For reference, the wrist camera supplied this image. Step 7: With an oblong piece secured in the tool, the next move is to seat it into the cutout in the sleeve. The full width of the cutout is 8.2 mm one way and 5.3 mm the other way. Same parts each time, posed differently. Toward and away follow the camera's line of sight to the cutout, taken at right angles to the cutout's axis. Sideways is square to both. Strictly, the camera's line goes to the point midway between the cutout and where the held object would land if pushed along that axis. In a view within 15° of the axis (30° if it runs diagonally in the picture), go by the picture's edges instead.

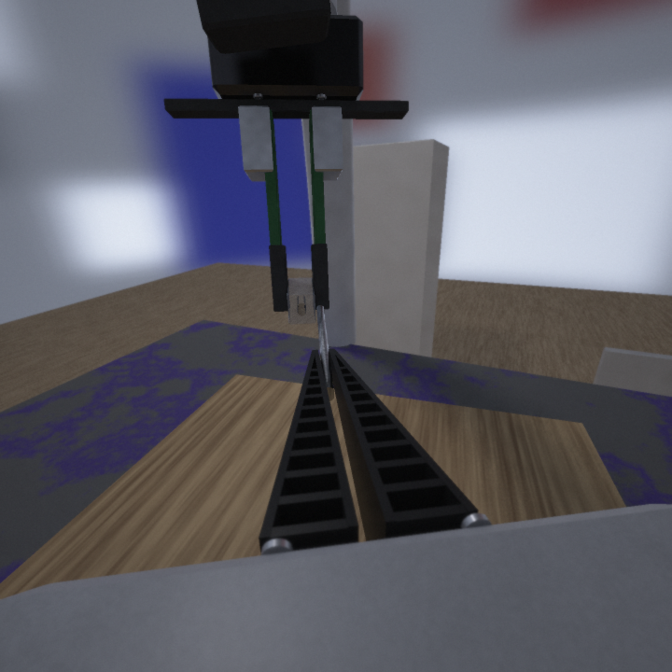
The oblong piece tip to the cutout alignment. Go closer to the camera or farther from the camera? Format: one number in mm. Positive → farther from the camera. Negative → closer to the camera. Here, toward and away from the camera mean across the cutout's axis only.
-1

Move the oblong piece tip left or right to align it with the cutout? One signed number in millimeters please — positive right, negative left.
-11

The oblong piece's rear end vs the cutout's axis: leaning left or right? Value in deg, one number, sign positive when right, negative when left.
-2

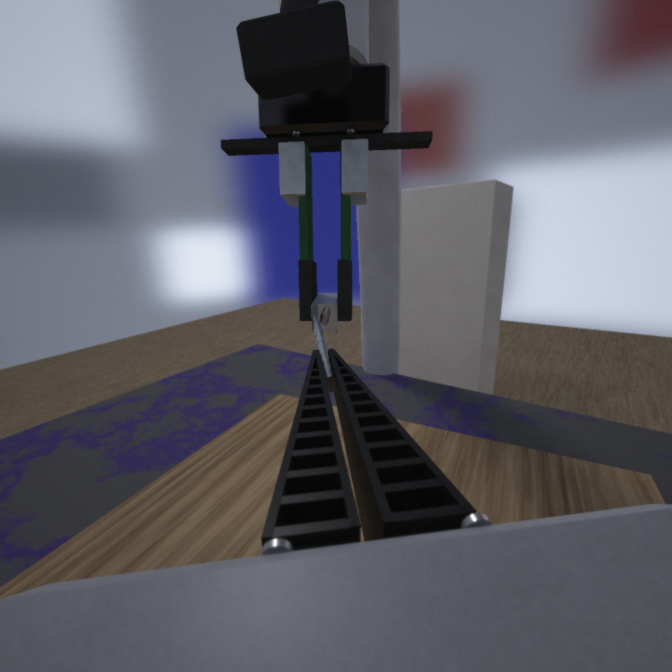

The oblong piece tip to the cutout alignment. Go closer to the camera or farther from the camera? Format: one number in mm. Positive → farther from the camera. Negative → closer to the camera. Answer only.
0

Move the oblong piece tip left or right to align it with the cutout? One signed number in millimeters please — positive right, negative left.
4

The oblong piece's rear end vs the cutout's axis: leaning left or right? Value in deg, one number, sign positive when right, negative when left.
11

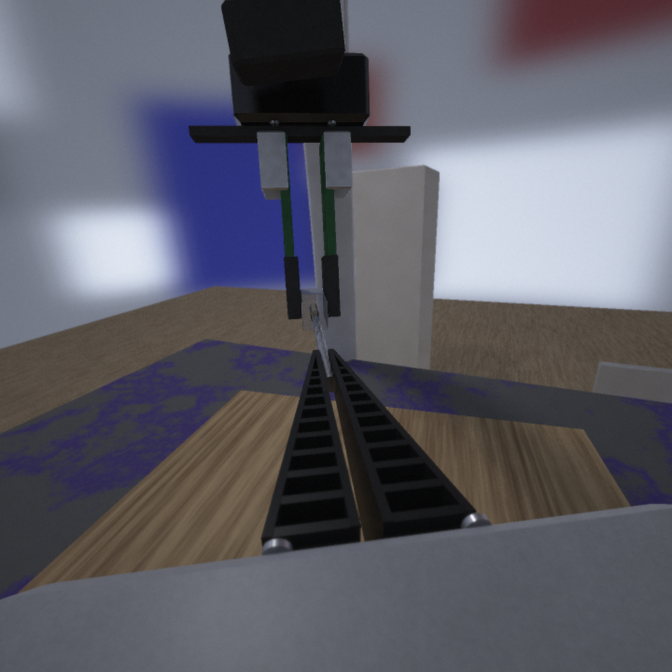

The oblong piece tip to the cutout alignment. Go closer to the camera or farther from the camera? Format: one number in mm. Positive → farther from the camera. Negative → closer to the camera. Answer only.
0

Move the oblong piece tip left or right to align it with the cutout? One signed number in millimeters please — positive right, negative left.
0

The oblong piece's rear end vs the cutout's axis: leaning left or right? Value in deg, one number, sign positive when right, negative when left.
0

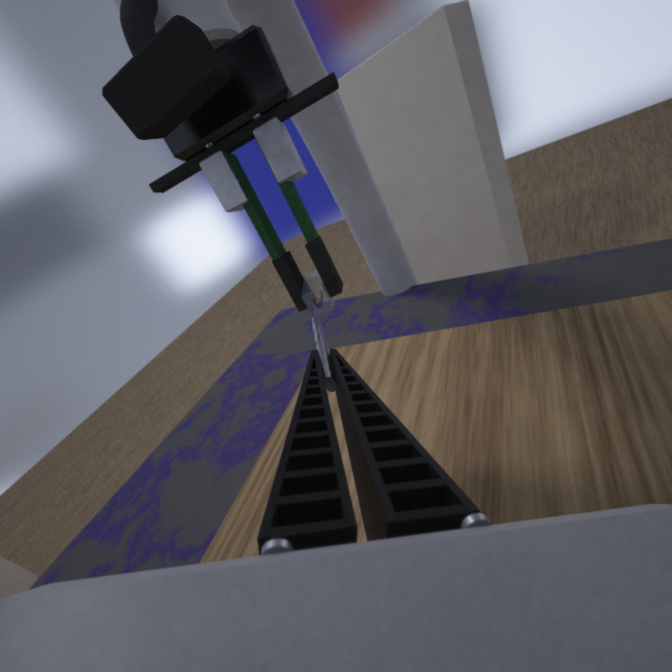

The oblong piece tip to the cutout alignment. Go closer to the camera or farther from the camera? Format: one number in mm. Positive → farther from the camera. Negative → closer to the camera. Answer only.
3

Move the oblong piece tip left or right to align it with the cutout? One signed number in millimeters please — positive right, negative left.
1

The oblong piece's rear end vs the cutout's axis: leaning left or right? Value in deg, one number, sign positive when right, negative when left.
5
